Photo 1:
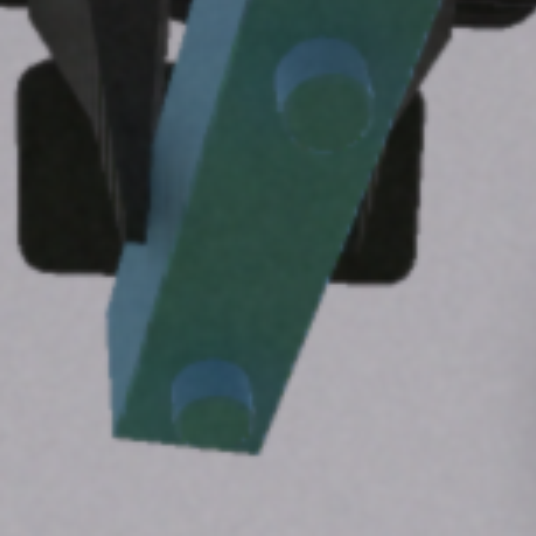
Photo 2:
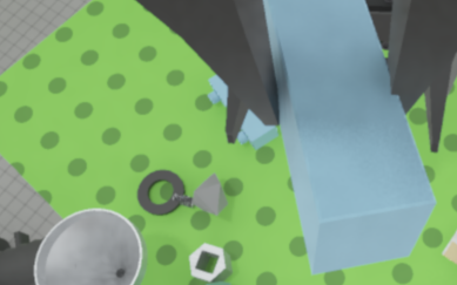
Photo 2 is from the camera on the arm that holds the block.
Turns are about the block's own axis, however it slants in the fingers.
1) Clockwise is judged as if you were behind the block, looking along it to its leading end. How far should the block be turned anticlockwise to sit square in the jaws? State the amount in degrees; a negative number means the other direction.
-13
